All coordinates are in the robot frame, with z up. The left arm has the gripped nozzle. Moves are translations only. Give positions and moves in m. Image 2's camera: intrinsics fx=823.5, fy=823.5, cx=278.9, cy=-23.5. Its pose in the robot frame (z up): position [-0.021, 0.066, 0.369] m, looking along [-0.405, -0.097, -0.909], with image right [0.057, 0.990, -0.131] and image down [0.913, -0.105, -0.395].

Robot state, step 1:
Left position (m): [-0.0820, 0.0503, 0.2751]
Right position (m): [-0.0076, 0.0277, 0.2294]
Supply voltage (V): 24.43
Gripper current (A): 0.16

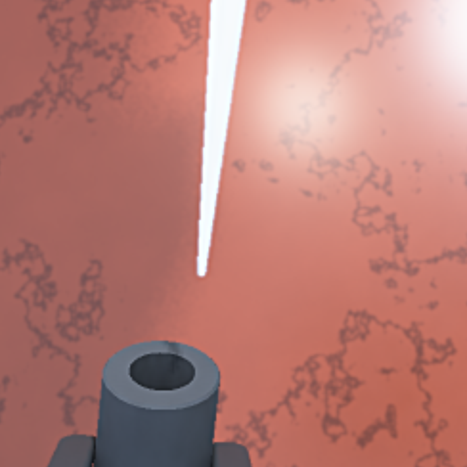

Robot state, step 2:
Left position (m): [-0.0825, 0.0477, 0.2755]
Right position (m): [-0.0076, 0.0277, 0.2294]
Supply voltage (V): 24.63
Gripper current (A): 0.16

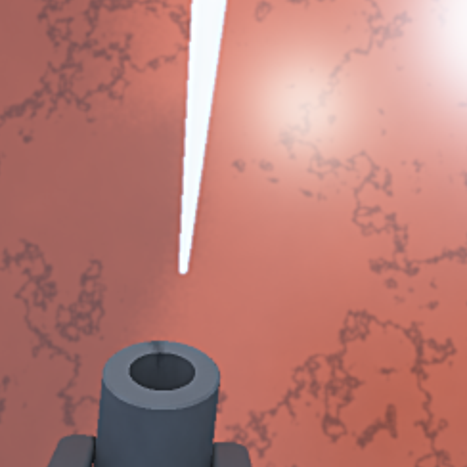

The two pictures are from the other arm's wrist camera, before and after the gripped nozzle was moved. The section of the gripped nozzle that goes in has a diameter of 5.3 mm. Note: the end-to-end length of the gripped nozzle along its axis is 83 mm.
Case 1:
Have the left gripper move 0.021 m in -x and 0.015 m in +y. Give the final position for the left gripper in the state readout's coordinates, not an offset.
[-0.1035, 0.0627, 0.2755]
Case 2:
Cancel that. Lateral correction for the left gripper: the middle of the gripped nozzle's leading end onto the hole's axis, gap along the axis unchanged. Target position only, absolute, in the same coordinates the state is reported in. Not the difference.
[-0.0838, 0.0459, 0.2739]
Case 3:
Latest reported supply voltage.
24.63 V
